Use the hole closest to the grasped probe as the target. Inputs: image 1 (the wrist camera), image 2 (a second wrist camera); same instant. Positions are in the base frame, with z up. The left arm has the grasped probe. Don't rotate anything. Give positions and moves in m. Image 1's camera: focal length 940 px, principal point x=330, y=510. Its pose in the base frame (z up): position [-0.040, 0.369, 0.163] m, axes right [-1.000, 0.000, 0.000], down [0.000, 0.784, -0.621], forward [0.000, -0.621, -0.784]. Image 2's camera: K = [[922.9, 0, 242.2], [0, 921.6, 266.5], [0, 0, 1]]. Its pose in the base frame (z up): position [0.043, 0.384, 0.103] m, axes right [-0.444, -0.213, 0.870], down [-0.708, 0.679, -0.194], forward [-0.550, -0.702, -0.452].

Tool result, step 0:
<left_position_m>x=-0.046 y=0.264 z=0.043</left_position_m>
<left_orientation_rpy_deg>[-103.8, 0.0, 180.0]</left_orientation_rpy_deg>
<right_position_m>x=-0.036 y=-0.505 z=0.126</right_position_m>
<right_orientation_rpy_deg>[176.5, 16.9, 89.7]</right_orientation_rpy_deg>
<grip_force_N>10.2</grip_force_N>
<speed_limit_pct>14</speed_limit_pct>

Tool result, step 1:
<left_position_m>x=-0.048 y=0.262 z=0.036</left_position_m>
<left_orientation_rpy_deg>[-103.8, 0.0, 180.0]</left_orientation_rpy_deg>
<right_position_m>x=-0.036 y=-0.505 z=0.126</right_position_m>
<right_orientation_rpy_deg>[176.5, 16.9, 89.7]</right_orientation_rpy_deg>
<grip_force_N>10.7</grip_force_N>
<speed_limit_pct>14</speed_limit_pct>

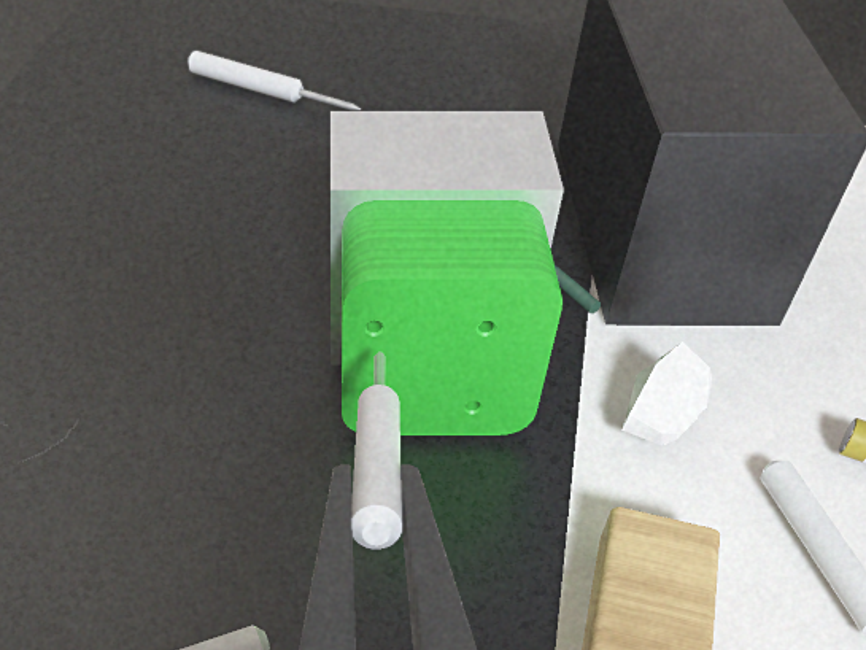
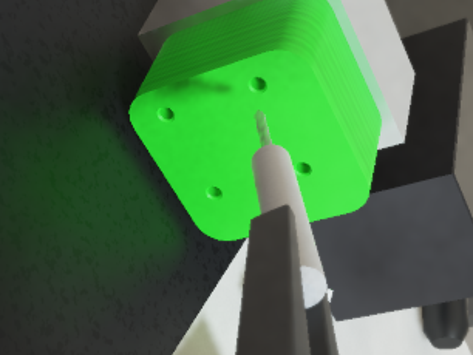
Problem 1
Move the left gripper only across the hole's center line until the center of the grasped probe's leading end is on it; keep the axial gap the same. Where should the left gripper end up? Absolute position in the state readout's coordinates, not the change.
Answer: x=-0.047 y=0.262 z=0.034
